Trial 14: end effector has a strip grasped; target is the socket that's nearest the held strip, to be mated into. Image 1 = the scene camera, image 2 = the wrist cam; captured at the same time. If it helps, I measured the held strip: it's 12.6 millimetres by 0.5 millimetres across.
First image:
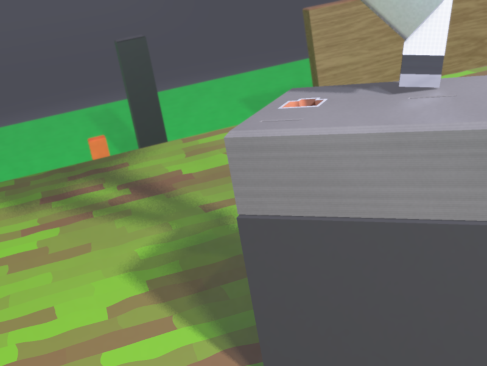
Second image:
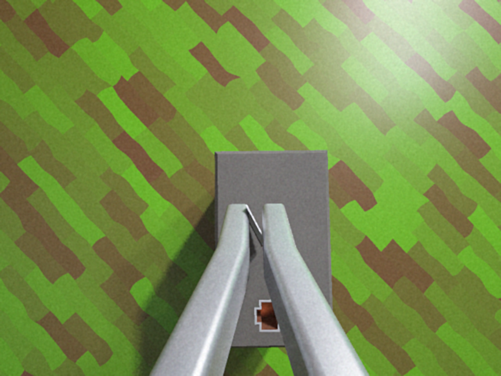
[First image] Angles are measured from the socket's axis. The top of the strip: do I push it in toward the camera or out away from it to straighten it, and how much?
Out away from the camera, 2.2 degrees
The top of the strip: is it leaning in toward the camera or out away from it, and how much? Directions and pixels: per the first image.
In toward the camera, 2.2 degrees
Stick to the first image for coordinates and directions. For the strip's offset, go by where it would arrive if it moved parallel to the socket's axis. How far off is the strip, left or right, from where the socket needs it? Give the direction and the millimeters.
3.6 mm left
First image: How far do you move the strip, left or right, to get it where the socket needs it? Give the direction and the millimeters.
3.6 mm right
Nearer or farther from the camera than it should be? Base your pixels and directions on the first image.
farther
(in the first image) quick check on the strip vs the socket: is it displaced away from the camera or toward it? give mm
away from the camera, 6.9 mm
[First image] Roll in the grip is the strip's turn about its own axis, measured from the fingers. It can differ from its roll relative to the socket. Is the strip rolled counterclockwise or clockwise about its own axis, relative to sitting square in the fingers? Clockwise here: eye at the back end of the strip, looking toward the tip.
Counterclockwise
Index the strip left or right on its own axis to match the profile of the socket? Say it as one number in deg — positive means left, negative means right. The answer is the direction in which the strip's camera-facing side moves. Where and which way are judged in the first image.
+27.0
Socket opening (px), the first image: x=432, y=96
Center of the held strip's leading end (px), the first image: x=419, y=86
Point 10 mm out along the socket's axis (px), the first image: x=429, y=63
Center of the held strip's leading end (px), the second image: x=255, y=235
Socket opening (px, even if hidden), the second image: x=267, y=223
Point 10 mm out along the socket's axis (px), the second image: x=269, y=224
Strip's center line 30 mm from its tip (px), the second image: x=254, y=223
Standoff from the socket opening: 1.8 mm
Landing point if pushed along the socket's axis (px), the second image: x=255, y=234
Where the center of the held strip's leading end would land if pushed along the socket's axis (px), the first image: x=419, y=92
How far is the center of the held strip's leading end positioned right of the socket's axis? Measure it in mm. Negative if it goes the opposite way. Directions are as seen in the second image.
-5.9
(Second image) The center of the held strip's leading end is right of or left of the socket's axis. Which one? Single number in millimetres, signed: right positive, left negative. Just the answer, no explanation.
-5.9
